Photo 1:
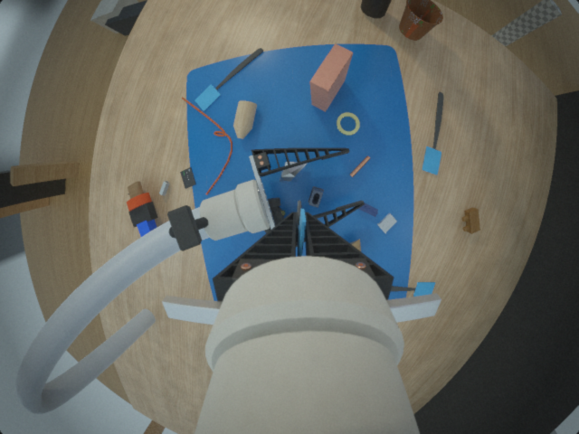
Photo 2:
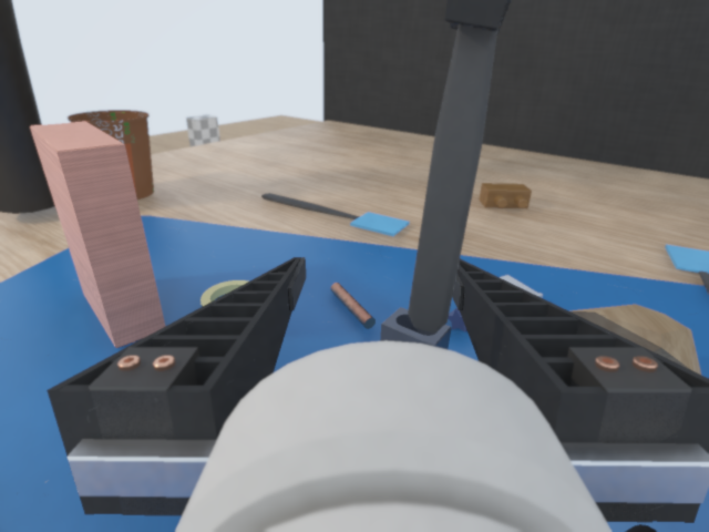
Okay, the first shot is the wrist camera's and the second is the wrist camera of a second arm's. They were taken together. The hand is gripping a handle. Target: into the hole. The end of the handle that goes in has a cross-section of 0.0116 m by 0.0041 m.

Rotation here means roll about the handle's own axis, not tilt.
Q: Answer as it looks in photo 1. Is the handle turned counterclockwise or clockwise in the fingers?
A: clockwise

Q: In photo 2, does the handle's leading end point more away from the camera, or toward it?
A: away

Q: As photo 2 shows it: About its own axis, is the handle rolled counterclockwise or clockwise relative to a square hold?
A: clockwise
